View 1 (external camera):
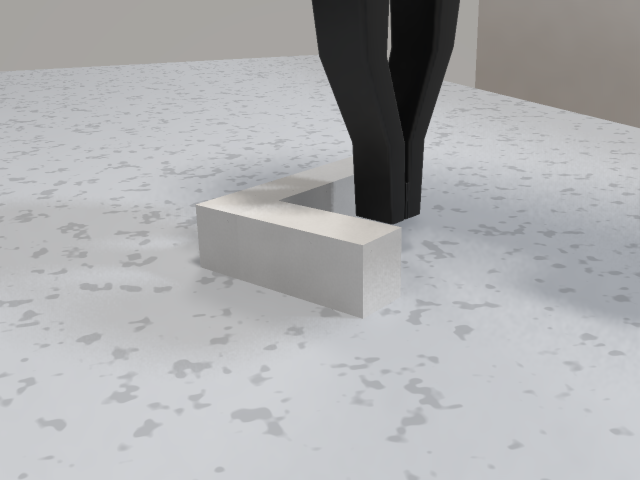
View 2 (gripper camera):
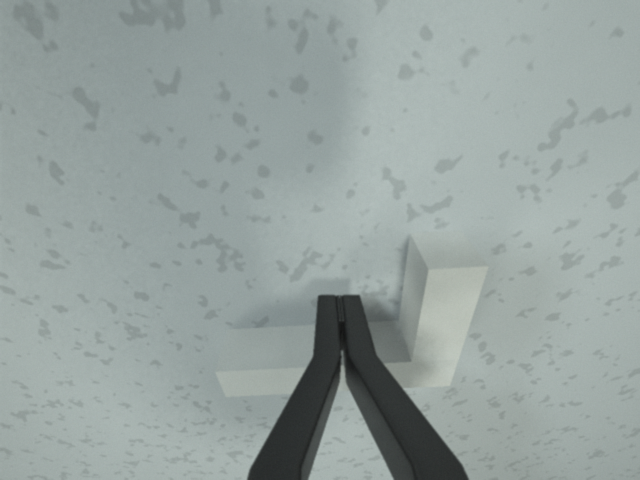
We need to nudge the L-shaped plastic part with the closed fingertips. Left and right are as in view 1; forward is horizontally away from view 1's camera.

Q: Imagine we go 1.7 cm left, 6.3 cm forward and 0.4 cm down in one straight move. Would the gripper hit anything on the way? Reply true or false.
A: true
